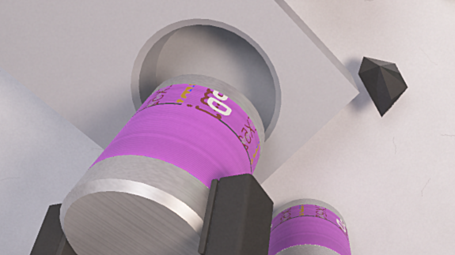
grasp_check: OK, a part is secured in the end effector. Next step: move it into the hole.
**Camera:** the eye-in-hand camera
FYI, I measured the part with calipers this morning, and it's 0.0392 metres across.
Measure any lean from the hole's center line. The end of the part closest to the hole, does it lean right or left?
It leans right.
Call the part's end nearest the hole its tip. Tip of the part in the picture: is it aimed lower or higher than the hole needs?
higher
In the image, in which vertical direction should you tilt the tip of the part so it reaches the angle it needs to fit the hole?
Down
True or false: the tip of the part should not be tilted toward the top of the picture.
True
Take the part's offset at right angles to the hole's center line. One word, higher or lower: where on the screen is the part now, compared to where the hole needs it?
lower
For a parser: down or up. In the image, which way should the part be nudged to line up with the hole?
up
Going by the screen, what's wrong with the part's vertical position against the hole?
It's low
